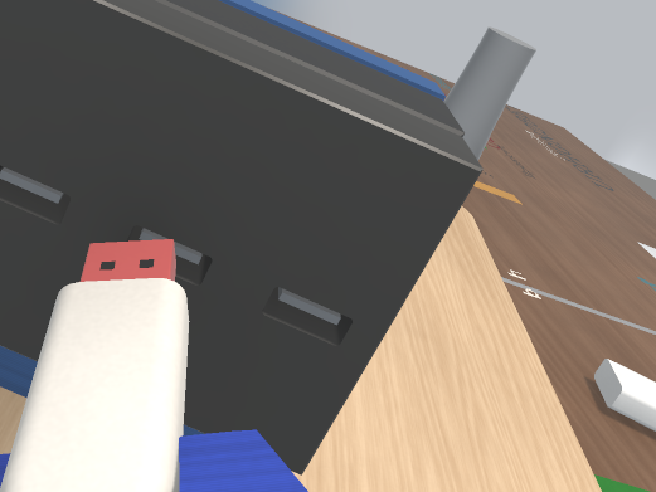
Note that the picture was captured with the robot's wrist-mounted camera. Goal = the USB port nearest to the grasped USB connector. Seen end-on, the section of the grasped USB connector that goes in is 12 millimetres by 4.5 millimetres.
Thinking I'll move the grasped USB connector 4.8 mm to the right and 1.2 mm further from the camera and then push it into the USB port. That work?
No. Tilt the grasped USB connector's back end 5° to the left and 6° nearer to the camera, pivoting on its tip. Turn it 28° clockwise, as seen from its back end. Then make that move, and push it straight in.

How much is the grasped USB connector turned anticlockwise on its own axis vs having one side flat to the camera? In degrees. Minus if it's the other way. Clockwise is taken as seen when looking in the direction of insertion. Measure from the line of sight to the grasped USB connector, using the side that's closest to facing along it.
15
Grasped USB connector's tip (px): (133, 253)
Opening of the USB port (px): (167, 255)
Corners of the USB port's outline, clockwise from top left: (134, 223), (213, 258), (199, 286), (121, 252)
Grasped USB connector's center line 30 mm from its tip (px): (104, 420)
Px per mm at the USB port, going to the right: 6.8
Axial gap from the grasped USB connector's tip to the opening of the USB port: 4.2 mm
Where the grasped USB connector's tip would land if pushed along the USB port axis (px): (138, 239)
